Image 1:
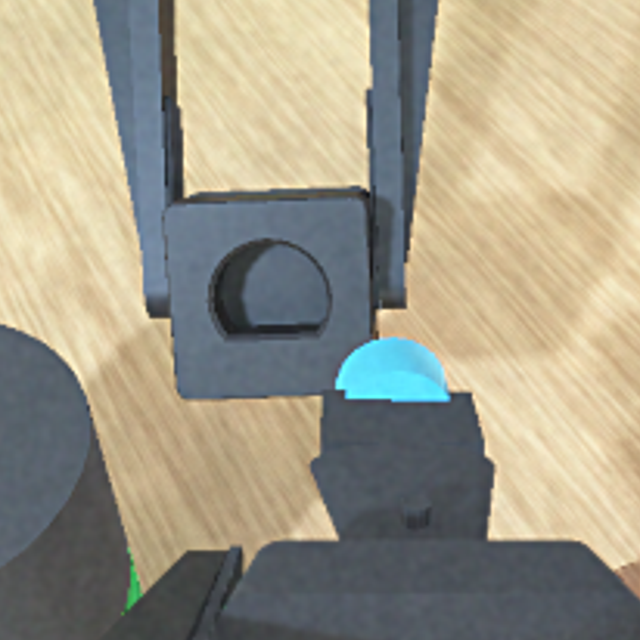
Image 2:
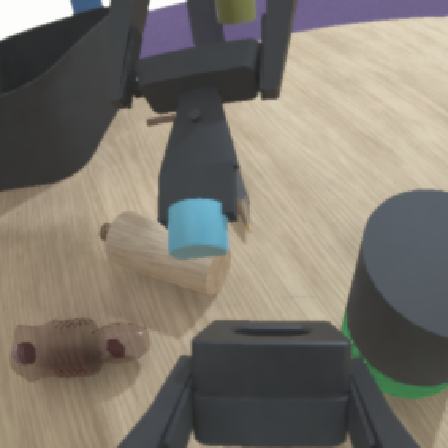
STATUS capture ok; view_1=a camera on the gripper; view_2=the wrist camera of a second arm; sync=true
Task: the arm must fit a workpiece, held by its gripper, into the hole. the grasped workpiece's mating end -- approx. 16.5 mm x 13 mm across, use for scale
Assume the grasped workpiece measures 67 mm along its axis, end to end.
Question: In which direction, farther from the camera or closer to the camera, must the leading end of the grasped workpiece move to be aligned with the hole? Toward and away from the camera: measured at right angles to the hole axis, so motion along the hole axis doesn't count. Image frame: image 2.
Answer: closer
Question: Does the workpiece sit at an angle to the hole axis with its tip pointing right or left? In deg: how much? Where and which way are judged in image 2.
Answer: right, 3 degrees
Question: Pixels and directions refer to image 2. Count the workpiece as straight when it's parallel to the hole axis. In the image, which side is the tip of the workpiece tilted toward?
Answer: Right
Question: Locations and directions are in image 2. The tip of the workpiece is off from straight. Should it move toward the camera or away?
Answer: away
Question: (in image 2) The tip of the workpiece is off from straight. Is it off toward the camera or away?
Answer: toward
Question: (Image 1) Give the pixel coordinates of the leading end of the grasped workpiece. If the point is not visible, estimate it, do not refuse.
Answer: (391, 384)
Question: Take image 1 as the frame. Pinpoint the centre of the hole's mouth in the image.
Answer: (269, 300)
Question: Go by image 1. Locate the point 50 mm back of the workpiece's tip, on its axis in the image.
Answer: (419, 579)
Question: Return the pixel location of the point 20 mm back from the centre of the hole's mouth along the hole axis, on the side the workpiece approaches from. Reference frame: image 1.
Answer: (253, 323)
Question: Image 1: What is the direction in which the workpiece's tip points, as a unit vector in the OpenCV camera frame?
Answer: [-0.09, -0.40, 0.91]
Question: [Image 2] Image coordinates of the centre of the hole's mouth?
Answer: (271, 329)
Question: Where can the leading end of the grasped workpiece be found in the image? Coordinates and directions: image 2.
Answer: (198, 253)
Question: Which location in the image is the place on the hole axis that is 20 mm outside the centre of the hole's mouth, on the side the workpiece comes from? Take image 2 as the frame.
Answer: (272, 245)
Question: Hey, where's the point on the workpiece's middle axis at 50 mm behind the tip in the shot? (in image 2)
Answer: (199, 103)
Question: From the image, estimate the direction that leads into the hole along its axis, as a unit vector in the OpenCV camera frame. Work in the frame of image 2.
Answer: [-0.01, 1.00, 0.02]
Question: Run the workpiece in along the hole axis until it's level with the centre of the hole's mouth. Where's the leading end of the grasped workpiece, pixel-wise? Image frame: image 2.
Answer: (198, 321)
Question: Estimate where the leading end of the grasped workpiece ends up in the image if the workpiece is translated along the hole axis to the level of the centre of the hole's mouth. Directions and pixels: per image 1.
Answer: (393, 358)
